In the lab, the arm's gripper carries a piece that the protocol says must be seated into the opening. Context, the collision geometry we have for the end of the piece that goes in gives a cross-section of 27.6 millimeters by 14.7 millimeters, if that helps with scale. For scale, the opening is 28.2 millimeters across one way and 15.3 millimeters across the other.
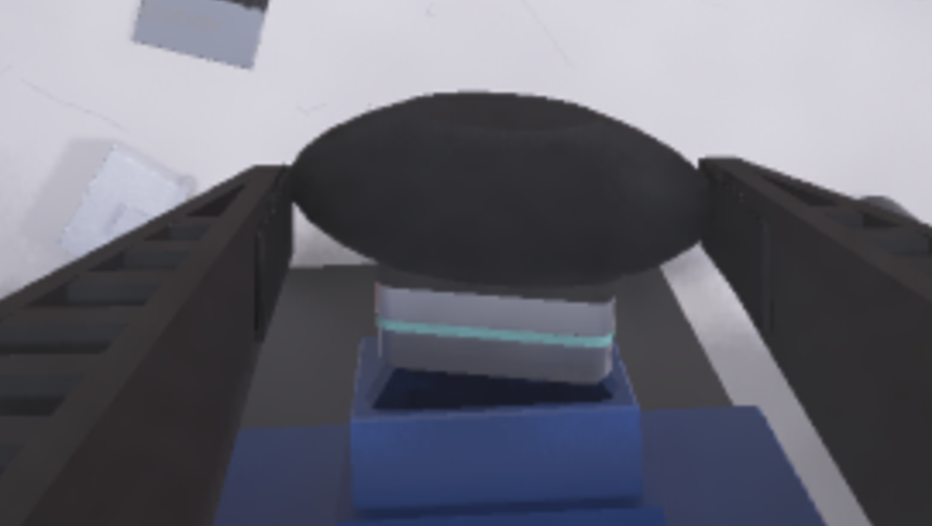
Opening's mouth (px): (489, 368)
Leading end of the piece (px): (495, 330)
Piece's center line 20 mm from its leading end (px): (498, 199)
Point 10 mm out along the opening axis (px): (486, 288)
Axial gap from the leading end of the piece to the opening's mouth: 3.9 mm
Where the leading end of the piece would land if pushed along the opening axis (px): (496, 361)
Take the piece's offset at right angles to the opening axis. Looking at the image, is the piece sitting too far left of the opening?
No
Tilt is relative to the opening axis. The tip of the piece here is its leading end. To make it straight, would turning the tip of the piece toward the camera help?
Yes
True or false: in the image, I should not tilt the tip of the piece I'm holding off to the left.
True
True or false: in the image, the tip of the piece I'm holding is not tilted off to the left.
False
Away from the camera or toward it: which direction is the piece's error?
Away from the camera.
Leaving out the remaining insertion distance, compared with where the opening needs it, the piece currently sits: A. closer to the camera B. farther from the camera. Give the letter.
B
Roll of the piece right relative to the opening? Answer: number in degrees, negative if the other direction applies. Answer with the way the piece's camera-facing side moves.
-7
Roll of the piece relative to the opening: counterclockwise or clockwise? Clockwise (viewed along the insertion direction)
Clockwise
